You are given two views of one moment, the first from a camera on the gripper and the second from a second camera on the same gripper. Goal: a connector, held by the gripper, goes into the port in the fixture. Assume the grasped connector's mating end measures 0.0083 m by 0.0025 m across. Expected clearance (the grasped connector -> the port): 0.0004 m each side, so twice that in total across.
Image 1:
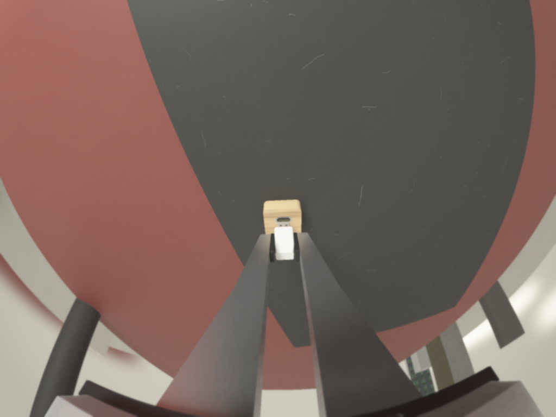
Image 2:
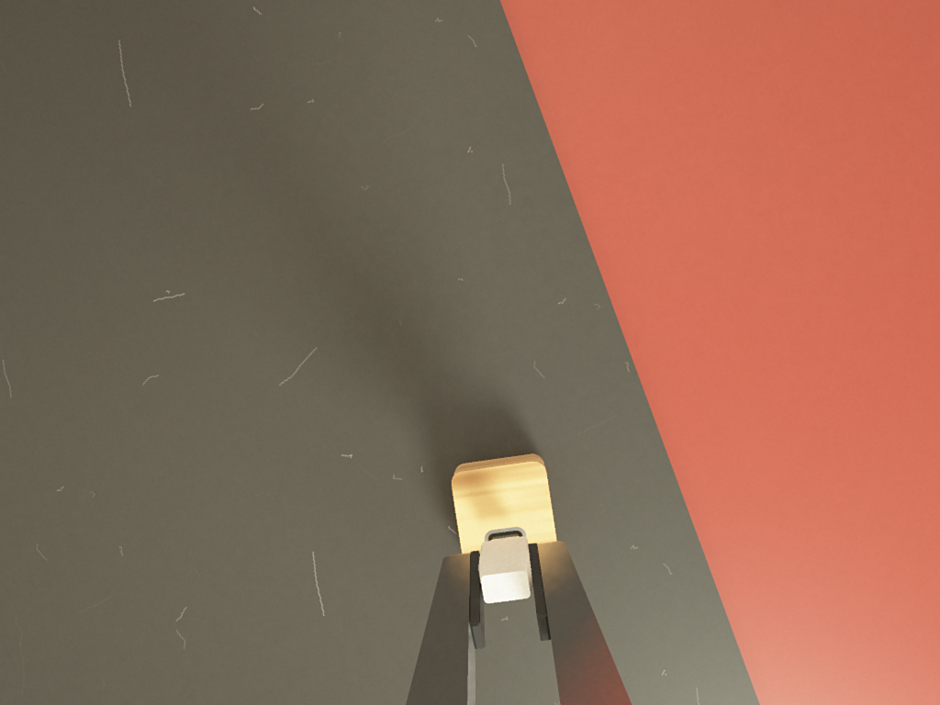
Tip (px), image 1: (283, 223)
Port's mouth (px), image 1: (283, 219)
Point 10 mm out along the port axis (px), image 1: (284, 230)
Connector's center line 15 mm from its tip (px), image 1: (284, 239)
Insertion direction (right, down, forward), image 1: [0.00, -0.60, 0.80]
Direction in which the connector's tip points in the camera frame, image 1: [0.00, -0.60, 0.80]
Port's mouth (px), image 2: (505, 538)
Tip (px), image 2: (505, 542)
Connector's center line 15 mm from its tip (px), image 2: (505, 564)
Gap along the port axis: 4 mm
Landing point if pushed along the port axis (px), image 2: (506, 537)
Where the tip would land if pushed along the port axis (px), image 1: (283, 219)
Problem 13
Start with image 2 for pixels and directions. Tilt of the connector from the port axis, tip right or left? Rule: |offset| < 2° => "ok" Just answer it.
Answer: ok
